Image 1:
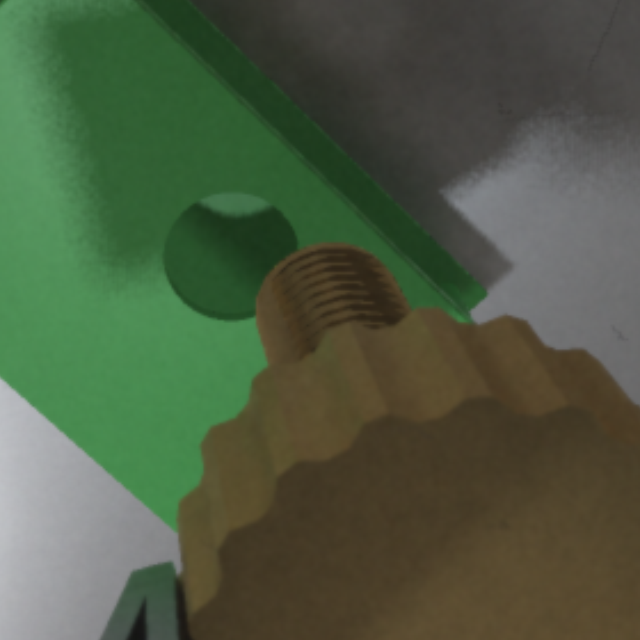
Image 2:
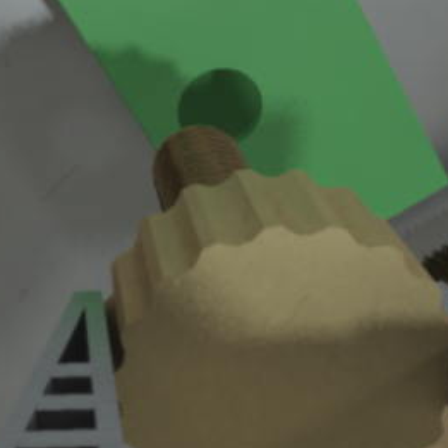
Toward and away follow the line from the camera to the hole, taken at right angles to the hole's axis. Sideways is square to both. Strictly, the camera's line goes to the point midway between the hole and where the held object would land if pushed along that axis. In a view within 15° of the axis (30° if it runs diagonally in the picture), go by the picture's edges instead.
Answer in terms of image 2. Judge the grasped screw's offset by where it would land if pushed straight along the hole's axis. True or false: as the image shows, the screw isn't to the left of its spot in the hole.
False

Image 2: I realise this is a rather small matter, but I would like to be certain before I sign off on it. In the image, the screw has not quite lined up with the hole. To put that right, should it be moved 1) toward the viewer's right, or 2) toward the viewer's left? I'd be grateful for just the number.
1

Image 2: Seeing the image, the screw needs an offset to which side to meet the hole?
The right

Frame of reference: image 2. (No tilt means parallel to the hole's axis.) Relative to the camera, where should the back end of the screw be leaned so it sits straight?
Away from the camera

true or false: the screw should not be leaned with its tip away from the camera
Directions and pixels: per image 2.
true

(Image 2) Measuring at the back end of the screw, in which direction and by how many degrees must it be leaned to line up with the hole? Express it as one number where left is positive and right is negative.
-2°
